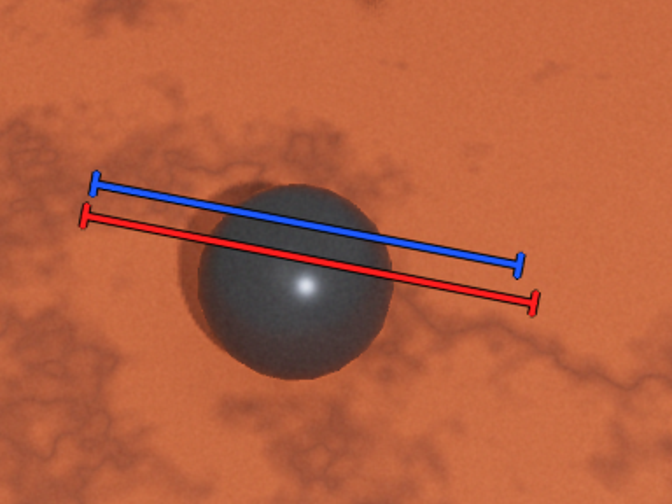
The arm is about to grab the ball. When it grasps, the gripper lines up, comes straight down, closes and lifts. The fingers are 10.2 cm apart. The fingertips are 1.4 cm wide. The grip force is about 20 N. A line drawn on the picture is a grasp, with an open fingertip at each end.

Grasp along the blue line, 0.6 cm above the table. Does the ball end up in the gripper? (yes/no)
no
